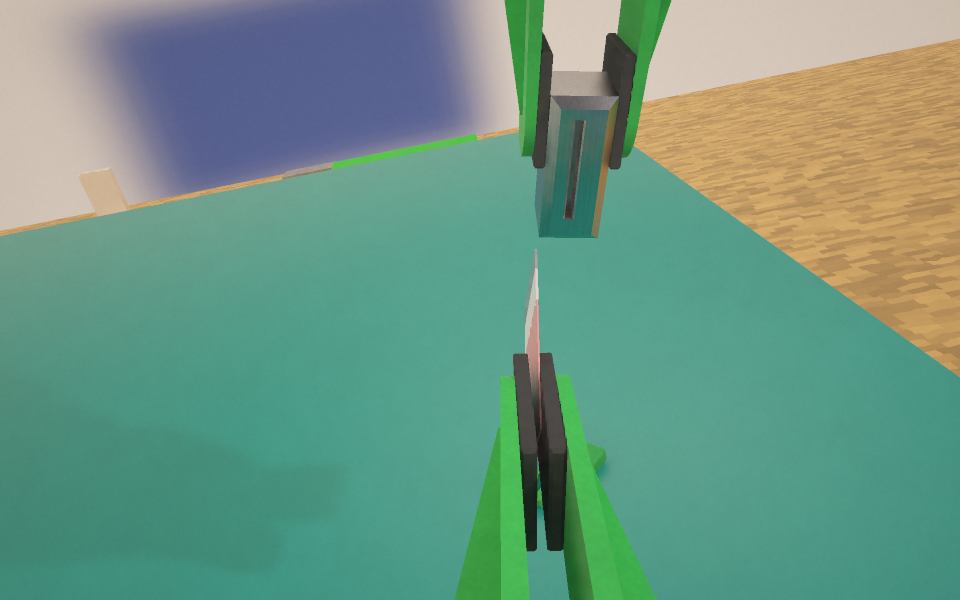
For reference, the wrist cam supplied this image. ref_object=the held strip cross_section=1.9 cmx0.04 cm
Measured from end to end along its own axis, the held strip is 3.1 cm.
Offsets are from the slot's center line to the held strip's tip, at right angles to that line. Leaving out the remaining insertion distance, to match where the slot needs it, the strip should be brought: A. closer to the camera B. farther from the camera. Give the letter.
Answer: A
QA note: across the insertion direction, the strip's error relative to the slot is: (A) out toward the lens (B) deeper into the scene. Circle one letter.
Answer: B
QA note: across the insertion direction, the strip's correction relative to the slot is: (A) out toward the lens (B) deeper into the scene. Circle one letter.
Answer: A
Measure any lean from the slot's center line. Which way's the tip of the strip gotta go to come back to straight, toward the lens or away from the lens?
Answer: Away
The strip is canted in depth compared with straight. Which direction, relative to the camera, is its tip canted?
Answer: Toward the camera
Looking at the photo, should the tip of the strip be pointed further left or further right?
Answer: It should be pointed further left.
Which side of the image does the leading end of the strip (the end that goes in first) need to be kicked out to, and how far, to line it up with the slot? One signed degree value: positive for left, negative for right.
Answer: 6°
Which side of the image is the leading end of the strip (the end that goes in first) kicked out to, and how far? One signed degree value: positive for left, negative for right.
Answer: -6°
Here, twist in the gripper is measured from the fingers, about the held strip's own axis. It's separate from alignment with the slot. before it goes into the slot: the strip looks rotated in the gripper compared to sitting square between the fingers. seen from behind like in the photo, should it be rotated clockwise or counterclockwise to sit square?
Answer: counterclockwise
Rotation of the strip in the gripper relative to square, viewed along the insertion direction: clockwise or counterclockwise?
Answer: Clockwise
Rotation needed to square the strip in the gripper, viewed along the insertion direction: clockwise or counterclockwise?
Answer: Counterclockwise
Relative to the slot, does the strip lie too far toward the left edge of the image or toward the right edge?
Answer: It lies too far toward the left edge.
